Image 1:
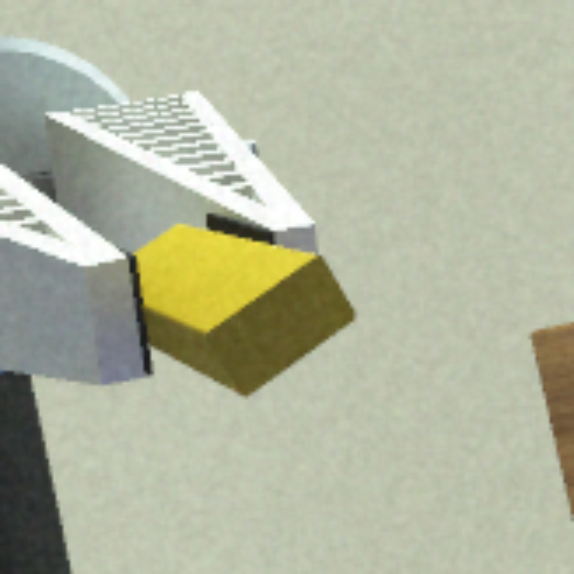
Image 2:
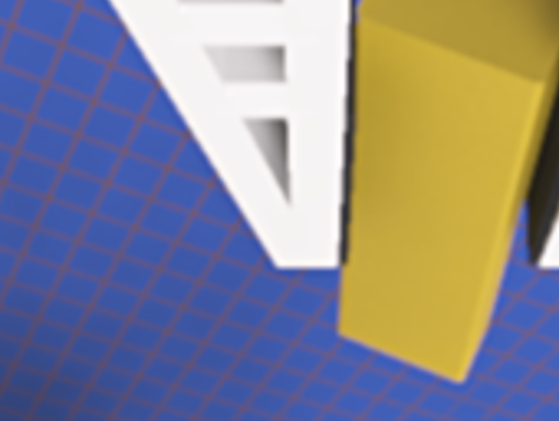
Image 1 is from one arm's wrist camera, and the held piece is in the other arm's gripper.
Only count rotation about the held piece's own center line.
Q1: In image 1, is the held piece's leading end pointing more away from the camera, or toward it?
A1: Toward

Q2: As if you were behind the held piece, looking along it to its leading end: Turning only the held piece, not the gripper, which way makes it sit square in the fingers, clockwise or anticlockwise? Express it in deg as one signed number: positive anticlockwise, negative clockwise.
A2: 24

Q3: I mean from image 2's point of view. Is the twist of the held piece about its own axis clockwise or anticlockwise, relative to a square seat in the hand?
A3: Clockwise

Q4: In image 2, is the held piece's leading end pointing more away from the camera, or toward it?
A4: Away
